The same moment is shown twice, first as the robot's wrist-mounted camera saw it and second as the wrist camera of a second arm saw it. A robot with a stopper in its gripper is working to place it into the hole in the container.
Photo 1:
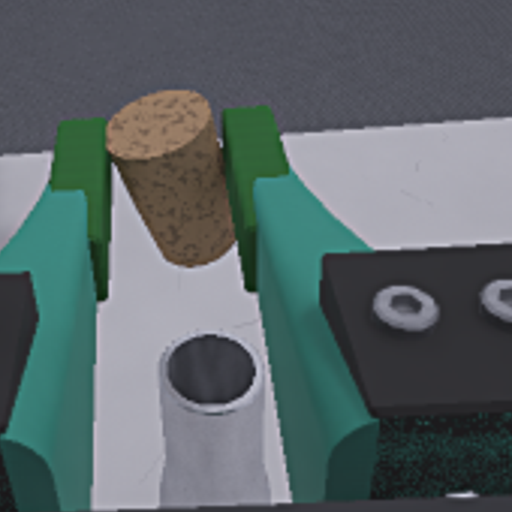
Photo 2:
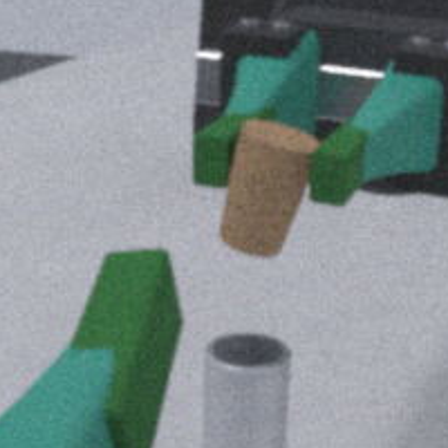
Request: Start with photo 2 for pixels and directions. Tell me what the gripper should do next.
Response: Swing the stopper's upper end 13° left and 3° to the far side, pivoting on its tip. Shift the stopper 0.6 mm right and 4.8 mm to the far side. Then guide it straight in.
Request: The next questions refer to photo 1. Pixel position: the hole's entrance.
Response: [210, 368]
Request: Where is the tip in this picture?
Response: [198, 237]
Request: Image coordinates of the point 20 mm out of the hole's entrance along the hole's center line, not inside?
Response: [208, 286]
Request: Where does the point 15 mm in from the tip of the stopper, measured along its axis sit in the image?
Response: [172, 166]
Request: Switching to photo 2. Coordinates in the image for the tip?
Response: [249, 242]
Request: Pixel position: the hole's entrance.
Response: [248, 349]
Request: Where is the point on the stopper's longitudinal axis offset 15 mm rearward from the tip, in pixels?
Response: [270, 174]
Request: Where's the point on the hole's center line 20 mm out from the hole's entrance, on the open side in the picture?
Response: [251, 263]
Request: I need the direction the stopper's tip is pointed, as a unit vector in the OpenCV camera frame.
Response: [-0.30, 0.87, 0.40]
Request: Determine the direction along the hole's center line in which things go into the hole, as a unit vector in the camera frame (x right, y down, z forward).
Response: [-0.07, 0.92, 0.38]
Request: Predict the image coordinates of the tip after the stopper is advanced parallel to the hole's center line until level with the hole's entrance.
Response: [245, 359]
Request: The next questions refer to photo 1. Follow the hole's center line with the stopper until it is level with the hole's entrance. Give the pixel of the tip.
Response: [202, 348]
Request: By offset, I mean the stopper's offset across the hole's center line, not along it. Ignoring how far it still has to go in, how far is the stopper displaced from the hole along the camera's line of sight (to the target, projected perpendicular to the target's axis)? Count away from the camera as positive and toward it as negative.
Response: +4.6 mm
